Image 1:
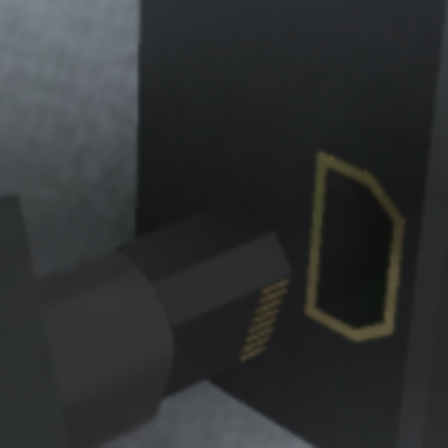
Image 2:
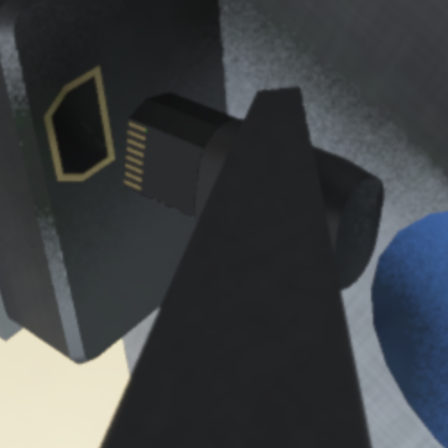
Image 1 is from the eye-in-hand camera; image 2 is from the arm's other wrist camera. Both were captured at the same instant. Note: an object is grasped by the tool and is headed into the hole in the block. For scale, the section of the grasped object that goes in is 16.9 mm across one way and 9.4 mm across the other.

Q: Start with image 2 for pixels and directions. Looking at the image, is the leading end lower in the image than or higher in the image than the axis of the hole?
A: Higher
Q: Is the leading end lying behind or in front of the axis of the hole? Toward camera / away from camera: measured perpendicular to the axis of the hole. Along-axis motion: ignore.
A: Behind
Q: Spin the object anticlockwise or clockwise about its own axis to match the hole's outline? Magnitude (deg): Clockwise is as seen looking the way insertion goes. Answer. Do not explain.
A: Anticlockwise, 18 degrees
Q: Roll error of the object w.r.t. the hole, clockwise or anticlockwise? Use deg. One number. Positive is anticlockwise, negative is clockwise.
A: -18
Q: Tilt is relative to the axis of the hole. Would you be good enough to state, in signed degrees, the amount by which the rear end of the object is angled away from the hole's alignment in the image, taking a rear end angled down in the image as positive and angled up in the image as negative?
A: -4°
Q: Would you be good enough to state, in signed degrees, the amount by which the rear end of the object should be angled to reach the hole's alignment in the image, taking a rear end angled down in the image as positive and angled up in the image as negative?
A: +4°
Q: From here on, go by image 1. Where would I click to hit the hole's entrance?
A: (354, 255)
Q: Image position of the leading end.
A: (251, 282)
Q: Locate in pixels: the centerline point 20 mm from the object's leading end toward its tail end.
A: (98, 350)
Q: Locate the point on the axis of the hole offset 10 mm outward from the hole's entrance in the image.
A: (288, 285)
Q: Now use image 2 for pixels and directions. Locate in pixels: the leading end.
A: (144, 144)
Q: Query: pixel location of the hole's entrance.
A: (79, 131)
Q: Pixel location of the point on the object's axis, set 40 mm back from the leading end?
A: (346, 229)
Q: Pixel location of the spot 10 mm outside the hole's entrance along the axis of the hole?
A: (121, 154)
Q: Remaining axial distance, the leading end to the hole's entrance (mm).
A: 11.8 mm
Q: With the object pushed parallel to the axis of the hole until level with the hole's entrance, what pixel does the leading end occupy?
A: (95, 118)
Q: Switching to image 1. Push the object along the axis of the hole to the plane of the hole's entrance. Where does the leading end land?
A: (329, 248)
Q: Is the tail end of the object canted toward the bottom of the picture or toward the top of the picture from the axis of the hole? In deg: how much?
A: 0 degrees
